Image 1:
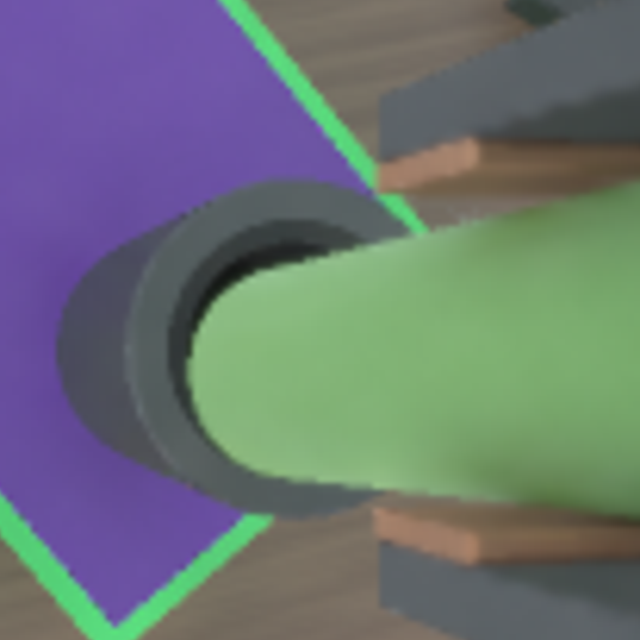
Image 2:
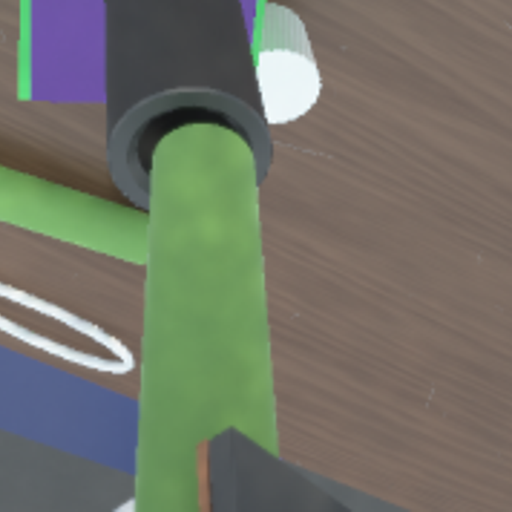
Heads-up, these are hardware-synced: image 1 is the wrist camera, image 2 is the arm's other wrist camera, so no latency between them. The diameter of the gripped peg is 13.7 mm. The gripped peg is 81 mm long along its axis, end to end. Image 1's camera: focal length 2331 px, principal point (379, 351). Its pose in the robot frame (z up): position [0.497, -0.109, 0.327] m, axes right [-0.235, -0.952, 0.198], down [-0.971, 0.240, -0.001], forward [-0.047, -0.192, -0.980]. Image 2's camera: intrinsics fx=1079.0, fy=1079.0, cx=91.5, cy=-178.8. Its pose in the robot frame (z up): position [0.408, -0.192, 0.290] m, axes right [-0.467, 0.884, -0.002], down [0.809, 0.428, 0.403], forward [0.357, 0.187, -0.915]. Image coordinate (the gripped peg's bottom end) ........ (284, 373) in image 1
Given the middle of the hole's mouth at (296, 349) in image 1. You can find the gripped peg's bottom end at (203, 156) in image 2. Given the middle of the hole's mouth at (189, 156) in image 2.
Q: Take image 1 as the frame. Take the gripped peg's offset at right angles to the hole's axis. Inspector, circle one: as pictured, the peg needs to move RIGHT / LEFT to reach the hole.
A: Right
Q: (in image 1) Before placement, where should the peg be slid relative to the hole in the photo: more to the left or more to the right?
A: It should be slid more to the right.
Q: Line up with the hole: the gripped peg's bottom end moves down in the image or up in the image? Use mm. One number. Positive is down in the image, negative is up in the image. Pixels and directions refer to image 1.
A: -1.6
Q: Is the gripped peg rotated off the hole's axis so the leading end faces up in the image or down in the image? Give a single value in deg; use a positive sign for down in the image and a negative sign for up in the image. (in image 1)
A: 1
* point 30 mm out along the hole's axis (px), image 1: (386, 348)
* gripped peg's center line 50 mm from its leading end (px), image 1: (554, 356)
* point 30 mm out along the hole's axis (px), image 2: (212, 342)
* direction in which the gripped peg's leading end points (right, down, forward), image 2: [0.09, -0.36, 0.93]
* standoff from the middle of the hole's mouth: 0.6 mm
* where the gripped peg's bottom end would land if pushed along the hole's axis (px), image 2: (202, 153)
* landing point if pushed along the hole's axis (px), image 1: (283, 373)
